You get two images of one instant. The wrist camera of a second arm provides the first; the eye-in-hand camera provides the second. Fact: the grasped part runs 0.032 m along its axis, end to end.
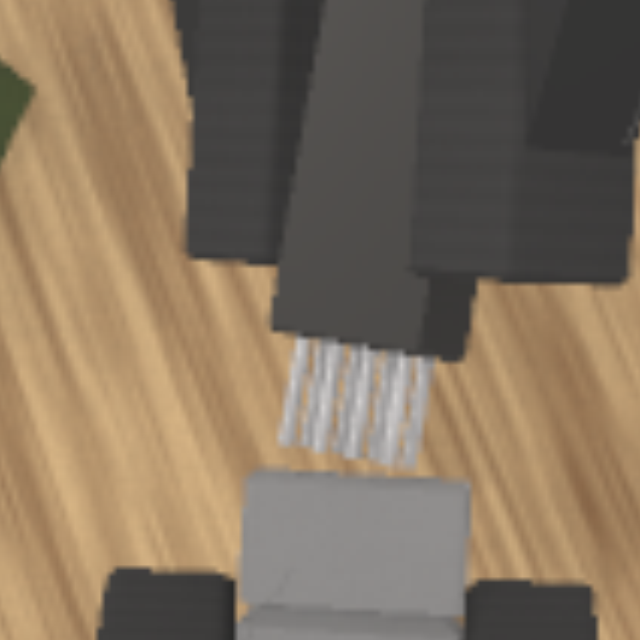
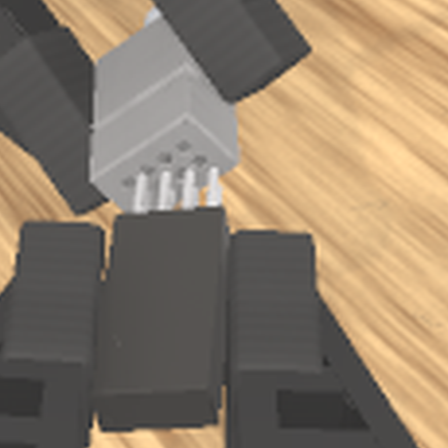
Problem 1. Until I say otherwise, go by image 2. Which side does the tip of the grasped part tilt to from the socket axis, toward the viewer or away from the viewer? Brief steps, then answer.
If it were straight, the grasped part would be seen about 39° from end-on
It's seen about 43° from end-on
Its rear end leans 43 - 39 = 4° away from the viewer, so its tip points toward the viewer
=> Toward
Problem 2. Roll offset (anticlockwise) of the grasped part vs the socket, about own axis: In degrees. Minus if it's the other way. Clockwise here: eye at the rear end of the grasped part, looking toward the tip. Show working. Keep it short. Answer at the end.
Across its tip, its midline runs from (141, 186) to (219, 179)
Matched to the socket, that would run from (150, 199) to (211, 165)
So it's rolled about 29° clockwise
=> -29
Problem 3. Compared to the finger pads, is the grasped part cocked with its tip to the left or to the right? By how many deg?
Right, 3°
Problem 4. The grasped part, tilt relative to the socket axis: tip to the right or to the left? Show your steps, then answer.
Tip at (180, 183)
30 mm back along its center line: (154, 398)
If it were straight, that would be at (183, 384)
The difference has a component of 28.7 px to the left
At about 11.02 px/mm, that's 28.7 / 11.02 = 2.6 mm
Its rear end leans asin(2.6 / 30) = 5° that way, so its tip points to the right
=> Right
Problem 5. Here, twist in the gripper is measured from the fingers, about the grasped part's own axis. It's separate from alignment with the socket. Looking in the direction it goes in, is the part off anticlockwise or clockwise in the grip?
anticlockwise
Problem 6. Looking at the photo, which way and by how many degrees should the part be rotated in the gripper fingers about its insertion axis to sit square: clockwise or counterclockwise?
clockwise, 13°
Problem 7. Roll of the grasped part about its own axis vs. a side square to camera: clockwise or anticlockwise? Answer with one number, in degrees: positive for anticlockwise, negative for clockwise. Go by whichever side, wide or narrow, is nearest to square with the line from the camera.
15
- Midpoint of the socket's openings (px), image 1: (361, 476)
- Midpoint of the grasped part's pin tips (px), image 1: (346, 456)
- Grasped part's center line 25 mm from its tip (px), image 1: (412, 71)
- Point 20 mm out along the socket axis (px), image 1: (380, 162)
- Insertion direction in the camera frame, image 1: [-0.06, 0.97, -0.24]
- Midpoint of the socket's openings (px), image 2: (164, 173)
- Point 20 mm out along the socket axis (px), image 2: (164, 300)
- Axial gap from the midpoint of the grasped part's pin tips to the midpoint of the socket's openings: 1.2 mm
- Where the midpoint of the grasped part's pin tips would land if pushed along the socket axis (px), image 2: (180, 176)
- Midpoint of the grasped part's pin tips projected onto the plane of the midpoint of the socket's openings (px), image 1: (345, 474)
